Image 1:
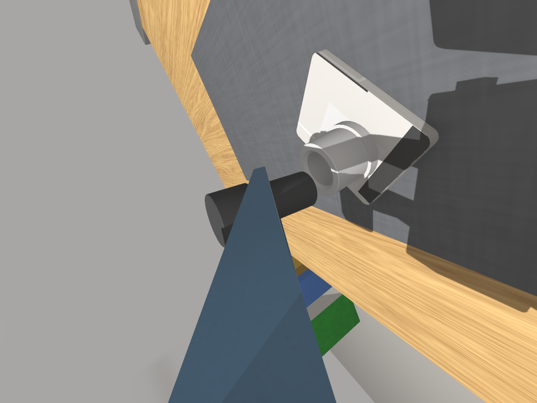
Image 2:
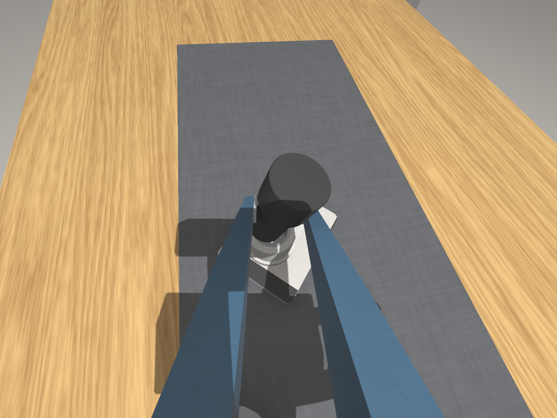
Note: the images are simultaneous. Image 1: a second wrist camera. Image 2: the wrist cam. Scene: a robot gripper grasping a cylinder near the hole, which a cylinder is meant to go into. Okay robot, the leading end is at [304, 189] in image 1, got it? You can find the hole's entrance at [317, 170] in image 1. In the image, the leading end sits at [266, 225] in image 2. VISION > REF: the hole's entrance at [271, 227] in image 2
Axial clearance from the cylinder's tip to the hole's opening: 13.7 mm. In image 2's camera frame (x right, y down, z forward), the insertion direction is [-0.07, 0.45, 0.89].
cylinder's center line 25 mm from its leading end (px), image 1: [268, 202]
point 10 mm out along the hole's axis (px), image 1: [304, 178]
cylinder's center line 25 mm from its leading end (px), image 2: [278, 209]
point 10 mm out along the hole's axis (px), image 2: [272, 222]
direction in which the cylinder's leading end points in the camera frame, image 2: [-0.30, 0.40, 0.87]
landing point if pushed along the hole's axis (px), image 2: [265, 233]
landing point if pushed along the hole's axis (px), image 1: [322, 178]
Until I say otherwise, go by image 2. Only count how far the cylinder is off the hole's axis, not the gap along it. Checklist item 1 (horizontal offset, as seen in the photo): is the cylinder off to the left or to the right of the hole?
Left
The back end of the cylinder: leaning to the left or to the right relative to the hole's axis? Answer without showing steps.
right
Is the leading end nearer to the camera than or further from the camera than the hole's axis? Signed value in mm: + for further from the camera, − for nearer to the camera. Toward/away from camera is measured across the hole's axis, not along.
-4.3
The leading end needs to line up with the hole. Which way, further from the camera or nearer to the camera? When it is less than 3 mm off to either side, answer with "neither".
further
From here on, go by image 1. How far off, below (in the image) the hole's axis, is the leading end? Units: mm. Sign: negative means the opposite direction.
5.6
